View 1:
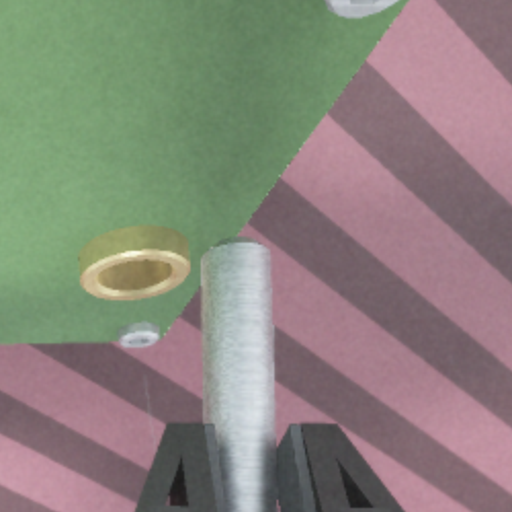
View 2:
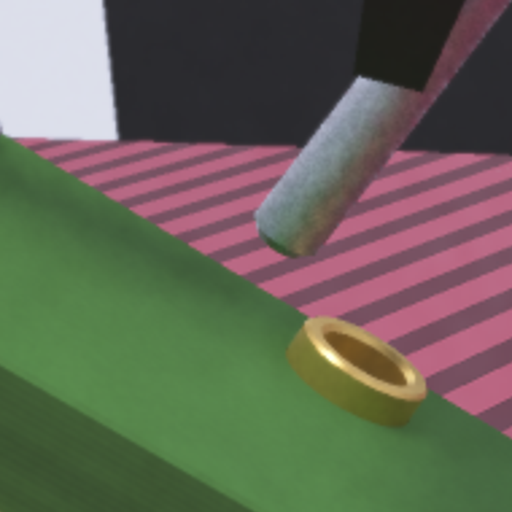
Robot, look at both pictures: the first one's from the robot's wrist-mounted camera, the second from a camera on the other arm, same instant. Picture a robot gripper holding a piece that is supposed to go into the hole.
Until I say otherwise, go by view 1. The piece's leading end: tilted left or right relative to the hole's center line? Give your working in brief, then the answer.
Leading end at (235, 246)
20 mm back along its center line: (238, 421)
If it were straight, that would be at (255, 419)
The difference has a component of 16.7 px left
At about 9.73 px/mm, that's 16.7 / 9.73 = 1.7 mm
Its rear end leans asin(1.7 / 20) = 5° that way, so its leading end points right
Final answer: Right

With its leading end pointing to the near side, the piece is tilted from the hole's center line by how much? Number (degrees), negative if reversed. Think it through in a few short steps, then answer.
If it were straight, the piece would be seen about 65° from end-on
It's seen about 66° from end-on
Its rear end leans 66 - 65 = 1° to the far side, so its leading end points to the near side
Final answer: 1

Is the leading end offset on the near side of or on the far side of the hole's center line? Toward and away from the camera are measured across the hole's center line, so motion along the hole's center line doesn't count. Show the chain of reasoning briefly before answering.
View 1: leading end at (235, 246), hole at (135, 278)
View 2: leading end at (278, 243), hole at (368, 355)
Let g be the gap along the axis, d the offset away from view 1's camera, and s the offset to the right in view 1
s ≈ 11.9 mm
In view 1 it looks -2.1 mm out along the axis: 0.91 g + 0.41 d - 0.03 s = -2.1
In view 2 it looks -14.0 mm across the axis (right is positive): 0.93 d - 0.38 s = -14.0
Solving: g = 2.7 mm, d = -10.2 mm
Final answer: Near side
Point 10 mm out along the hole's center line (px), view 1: (141, 353)
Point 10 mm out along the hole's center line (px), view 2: (425, 272)
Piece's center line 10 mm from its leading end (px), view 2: (337, 166)
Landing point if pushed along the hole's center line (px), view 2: (264, 264)
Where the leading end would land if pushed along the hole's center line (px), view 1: (232, 224)

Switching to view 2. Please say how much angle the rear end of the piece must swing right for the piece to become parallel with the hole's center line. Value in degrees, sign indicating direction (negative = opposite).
-3

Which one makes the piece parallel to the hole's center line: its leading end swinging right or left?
Right

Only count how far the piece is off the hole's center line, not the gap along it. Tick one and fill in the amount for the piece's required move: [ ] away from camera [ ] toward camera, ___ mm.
Toward camera, 7.6 mm

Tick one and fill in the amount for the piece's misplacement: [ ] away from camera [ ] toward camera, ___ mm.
Away from camera, 7.6 mm
